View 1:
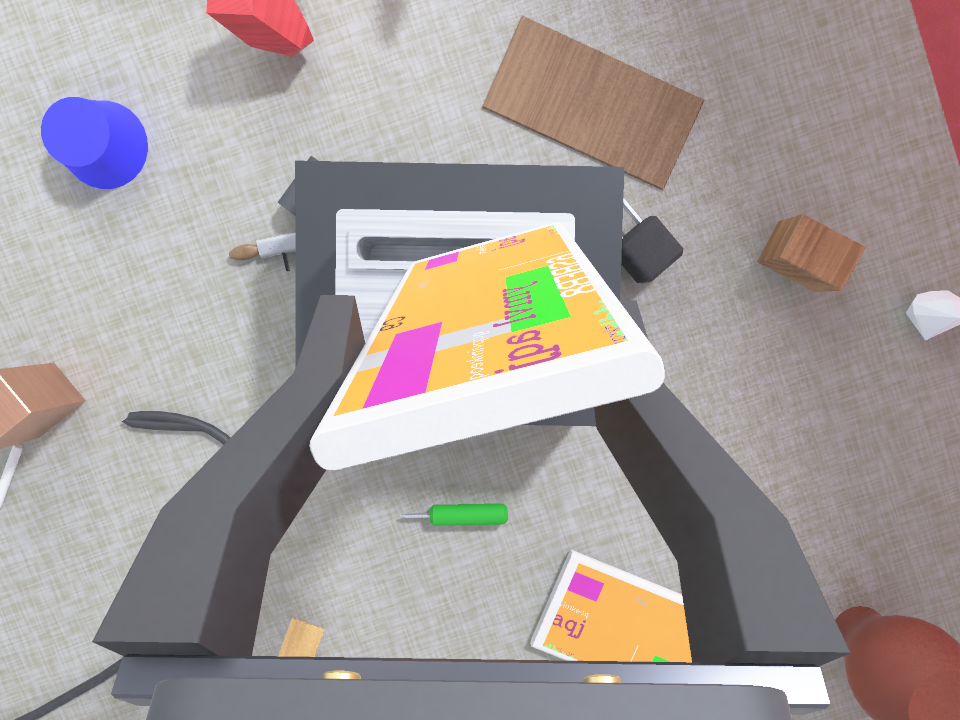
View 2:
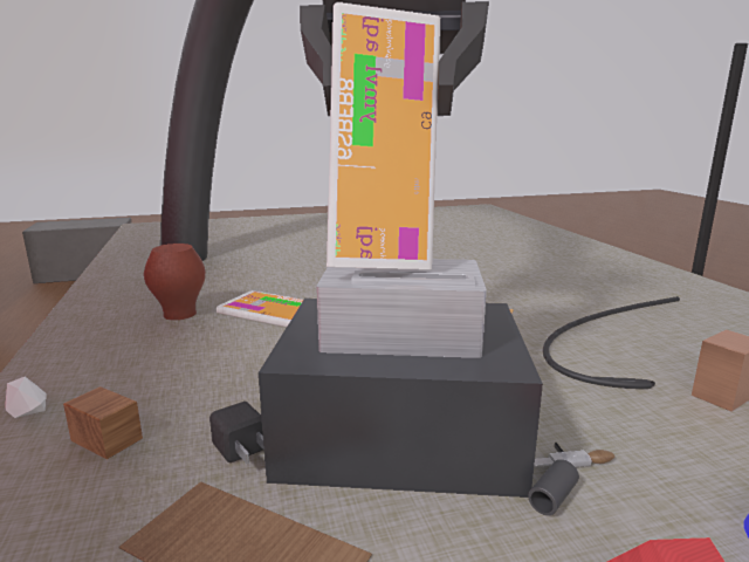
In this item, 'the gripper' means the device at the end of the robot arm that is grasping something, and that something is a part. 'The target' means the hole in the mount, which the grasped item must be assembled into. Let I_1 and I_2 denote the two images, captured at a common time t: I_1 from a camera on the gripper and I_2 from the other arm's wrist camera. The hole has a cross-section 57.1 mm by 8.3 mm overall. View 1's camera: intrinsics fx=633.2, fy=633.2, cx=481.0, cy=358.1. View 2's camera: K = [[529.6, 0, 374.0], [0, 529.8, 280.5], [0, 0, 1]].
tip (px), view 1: [486, 252]
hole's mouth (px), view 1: [437, 249]
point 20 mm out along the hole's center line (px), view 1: [433, 243]
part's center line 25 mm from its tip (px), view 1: [486, 267]
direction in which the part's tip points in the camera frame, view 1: [0.01, -0.34, 0.94]
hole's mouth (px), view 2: [413, 275]
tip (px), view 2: [380, 268]
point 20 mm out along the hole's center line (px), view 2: [413, 238]
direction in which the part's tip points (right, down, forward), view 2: [-0.03, 1.00, 0.03]
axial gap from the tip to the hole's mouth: 3.2 mm
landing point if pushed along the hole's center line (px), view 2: [380, 274]
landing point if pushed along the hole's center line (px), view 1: [486, 253]

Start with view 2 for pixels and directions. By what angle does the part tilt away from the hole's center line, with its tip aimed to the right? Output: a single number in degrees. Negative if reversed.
-1.2

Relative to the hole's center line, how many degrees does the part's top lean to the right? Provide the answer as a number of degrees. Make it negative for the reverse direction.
1.2

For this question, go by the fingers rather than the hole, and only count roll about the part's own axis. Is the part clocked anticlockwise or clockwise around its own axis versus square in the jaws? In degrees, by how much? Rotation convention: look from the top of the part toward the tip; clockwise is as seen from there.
16.8° anticlockwise

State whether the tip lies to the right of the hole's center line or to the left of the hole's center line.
left

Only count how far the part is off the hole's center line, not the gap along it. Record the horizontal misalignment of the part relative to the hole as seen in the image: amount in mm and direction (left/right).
17.3 mm left

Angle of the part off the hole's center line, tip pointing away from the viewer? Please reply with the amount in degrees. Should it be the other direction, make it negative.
-16.0

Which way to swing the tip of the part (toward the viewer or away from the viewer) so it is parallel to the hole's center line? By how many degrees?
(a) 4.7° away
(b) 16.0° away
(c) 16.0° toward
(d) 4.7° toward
b

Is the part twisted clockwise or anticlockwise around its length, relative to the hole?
anticlockwise

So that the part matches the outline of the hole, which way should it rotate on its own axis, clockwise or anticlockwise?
clockwise

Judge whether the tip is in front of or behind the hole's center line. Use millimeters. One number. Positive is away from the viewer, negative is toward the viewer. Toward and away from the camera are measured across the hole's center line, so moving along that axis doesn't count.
1.5

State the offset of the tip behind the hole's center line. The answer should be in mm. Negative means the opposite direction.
1.5
